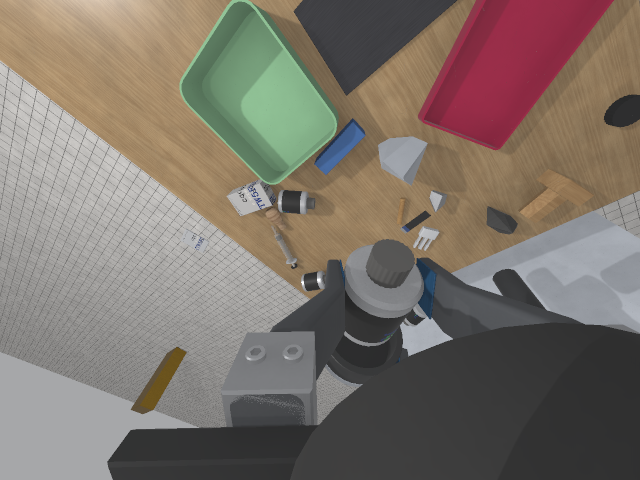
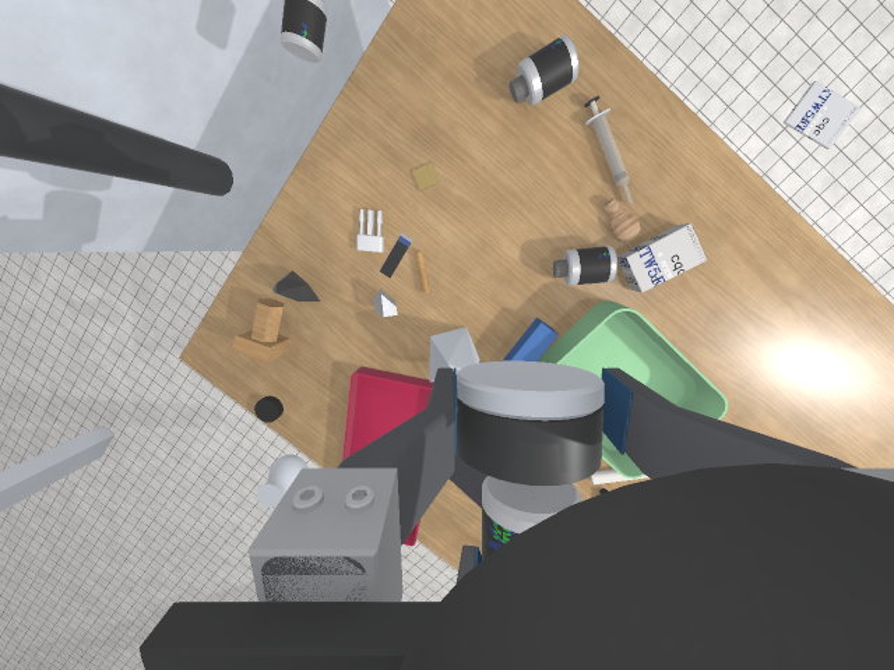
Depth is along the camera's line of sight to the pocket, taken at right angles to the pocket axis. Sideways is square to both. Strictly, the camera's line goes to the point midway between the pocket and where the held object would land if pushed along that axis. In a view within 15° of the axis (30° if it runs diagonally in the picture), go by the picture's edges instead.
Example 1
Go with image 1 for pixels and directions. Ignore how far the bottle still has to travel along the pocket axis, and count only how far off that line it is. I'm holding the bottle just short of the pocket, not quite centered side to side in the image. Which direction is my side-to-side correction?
Rightward.

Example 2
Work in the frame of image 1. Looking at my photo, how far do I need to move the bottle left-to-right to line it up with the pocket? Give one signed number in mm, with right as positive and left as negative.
+3 mm

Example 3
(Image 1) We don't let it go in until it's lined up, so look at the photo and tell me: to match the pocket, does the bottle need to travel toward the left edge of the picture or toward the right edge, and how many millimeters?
Toward the right edge, 3 mm
